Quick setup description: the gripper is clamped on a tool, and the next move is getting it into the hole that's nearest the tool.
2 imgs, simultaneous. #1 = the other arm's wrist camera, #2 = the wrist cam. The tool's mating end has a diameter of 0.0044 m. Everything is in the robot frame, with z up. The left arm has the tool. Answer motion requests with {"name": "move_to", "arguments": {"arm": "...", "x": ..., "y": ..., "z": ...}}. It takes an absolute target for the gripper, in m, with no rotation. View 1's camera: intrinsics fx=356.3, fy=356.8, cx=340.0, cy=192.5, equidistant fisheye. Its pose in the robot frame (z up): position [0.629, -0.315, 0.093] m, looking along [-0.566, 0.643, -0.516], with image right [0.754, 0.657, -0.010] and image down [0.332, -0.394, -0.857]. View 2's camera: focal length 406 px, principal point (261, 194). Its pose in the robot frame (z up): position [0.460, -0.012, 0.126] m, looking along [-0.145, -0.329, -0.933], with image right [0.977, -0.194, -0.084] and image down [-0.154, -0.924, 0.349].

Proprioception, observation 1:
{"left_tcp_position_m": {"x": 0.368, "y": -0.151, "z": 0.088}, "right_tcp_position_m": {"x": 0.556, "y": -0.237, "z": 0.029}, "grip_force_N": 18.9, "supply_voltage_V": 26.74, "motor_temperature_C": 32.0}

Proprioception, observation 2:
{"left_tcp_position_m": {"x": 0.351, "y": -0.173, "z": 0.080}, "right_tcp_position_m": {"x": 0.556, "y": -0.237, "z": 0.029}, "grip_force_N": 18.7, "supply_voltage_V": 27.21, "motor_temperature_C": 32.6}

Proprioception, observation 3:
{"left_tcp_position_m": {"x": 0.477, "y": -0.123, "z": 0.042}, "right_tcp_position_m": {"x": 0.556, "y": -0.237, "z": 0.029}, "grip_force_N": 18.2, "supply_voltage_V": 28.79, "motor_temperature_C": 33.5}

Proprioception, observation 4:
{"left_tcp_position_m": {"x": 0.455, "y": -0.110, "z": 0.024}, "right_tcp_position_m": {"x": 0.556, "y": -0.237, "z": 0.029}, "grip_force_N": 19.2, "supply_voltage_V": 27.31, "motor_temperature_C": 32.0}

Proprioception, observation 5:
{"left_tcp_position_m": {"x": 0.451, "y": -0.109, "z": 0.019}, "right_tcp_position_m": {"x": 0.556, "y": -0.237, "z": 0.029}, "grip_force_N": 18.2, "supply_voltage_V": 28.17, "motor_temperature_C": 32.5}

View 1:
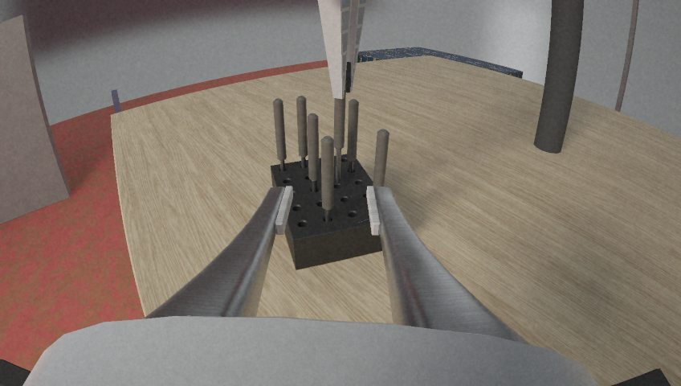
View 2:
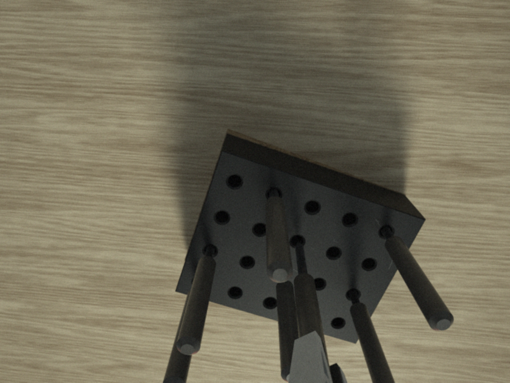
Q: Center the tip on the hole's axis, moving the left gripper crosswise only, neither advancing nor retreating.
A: {"name": "move_to", "arguments": {"arm": "left", "x": 0.450, "y": -0.110, "z": 0.019}}

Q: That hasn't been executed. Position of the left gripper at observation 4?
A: {"x": 0.455, "y": -0.110, "z": 0.024}
